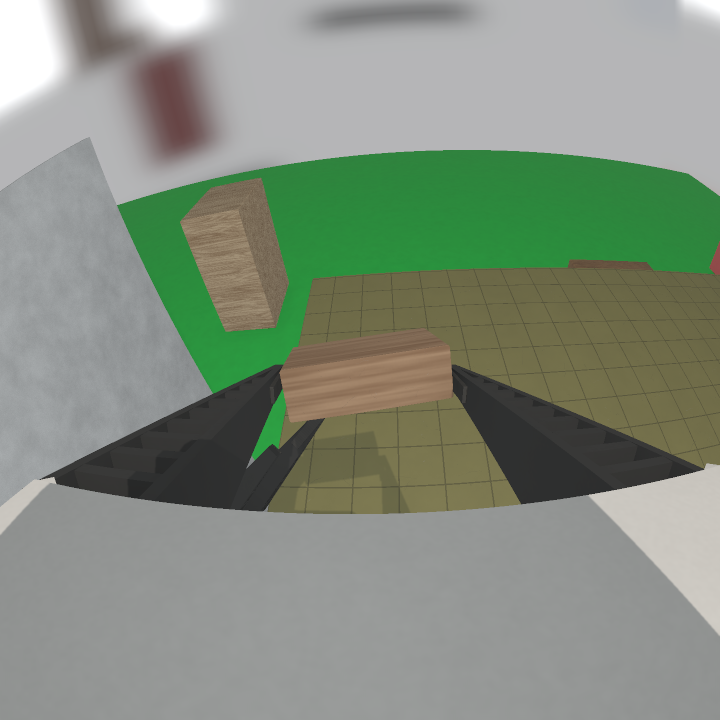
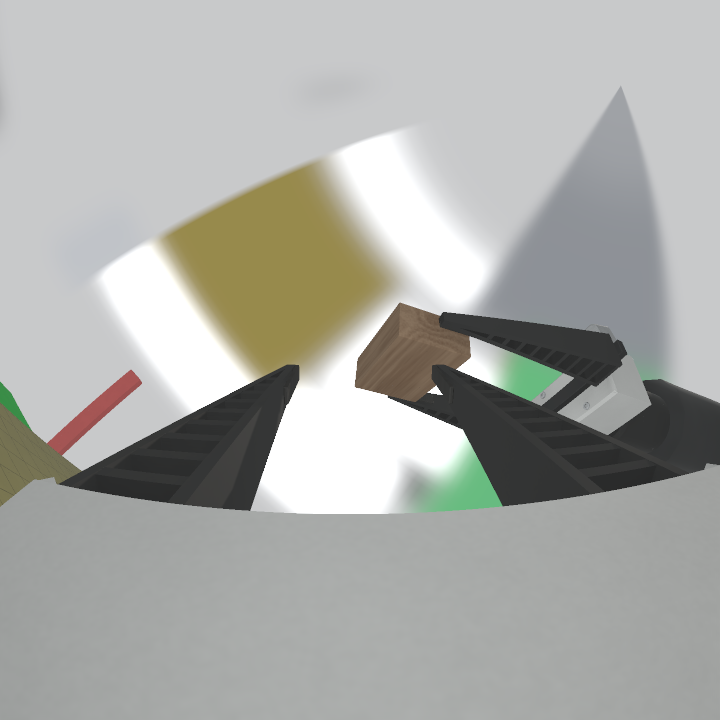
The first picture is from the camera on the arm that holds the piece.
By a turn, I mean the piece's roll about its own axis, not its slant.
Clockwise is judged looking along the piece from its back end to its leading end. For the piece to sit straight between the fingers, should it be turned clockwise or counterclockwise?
Clockwise
